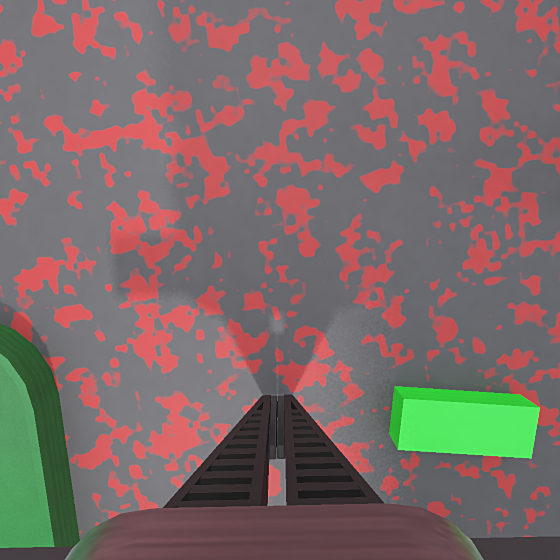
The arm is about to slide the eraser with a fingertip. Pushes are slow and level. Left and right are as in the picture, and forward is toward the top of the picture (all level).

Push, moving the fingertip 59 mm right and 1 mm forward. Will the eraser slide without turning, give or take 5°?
No

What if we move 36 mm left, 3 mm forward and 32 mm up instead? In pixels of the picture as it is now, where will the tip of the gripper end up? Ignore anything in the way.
(156, 440)

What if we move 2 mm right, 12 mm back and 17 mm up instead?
(284, 458)

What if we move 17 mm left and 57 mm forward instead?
(231, 254)
